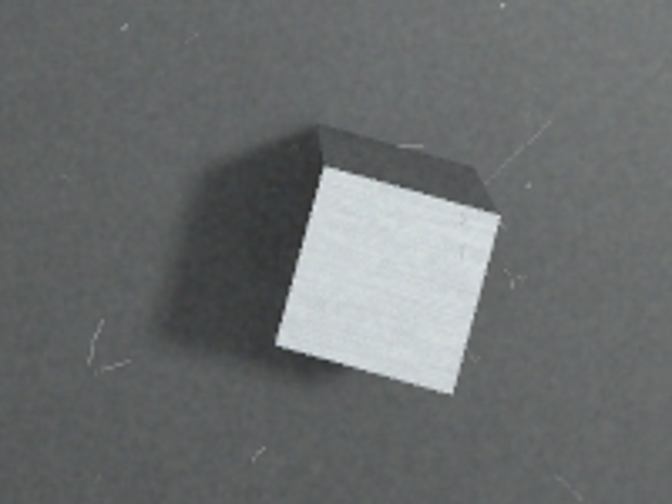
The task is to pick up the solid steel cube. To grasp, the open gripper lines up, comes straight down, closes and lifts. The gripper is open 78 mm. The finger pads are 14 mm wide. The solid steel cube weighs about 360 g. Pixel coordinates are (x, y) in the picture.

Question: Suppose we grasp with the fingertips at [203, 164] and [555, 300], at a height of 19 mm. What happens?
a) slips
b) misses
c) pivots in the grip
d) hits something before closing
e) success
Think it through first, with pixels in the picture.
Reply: Way in: clear.
The fingers overlap it by 17 mm from their tips.
Width at the pads: 36 mm
Once gripped, the pads press on it about 5° from head-on.
Weight: about 360 g
Center of mass: [380, 250], 4 mm horizontally from the middle of where it's gripped
The pads can hold that.
Answer: e
